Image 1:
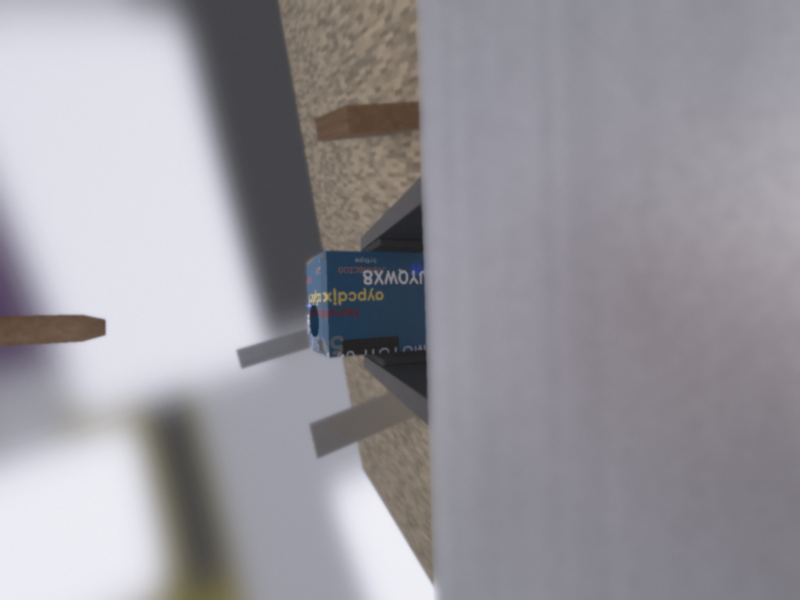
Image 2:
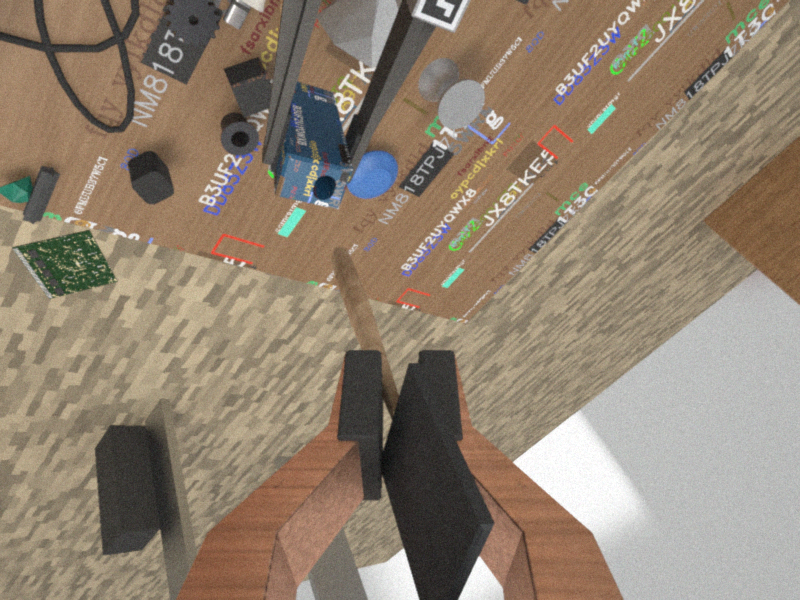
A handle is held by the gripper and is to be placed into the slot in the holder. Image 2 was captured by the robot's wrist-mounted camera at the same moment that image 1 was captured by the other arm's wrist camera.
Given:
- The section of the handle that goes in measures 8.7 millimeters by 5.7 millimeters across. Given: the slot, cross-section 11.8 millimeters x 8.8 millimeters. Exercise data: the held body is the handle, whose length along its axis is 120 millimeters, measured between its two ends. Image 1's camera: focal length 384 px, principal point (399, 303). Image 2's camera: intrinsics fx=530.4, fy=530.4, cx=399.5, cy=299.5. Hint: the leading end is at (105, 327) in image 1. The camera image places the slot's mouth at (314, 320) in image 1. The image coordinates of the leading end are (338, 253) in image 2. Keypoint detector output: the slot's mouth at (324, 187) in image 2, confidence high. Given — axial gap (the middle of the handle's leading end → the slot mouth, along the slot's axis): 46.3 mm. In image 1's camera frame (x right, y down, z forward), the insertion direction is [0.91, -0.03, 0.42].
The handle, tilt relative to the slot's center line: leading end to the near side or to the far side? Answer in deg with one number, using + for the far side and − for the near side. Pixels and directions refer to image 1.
+13

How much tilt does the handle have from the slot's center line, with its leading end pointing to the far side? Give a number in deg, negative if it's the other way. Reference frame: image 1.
+13

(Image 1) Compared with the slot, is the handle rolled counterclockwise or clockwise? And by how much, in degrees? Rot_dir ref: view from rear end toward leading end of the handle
6 deg counterclockwise

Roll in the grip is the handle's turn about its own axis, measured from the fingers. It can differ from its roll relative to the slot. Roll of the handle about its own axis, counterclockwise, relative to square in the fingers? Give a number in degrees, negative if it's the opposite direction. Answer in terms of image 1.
-13

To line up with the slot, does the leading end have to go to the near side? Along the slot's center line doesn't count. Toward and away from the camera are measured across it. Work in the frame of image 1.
no

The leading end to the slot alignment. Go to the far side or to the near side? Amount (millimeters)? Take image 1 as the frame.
3.4 mm to the far side
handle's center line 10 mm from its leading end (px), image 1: (43, 329)
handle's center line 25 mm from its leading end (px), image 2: (351, 289)
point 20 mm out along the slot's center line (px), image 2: (329, 216)
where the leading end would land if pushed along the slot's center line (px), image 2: (324, 180)
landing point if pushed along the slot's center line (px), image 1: (316, 317)

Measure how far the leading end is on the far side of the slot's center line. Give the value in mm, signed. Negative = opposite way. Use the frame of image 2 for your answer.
-3.4

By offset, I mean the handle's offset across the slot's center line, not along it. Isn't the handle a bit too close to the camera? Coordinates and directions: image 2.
Yes

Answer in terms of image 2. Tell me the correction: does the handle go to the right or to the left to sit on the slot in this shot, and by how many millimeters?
To the left, 0.6 millimeters

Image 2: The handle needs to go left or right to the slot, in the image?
Left

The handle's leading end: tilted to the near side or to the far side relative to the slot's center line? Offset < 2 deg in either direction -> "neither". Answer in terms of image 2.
far side

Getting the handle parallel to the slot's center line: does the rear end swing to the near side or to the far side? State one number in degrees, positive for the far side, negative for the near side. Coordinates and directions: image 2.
+12
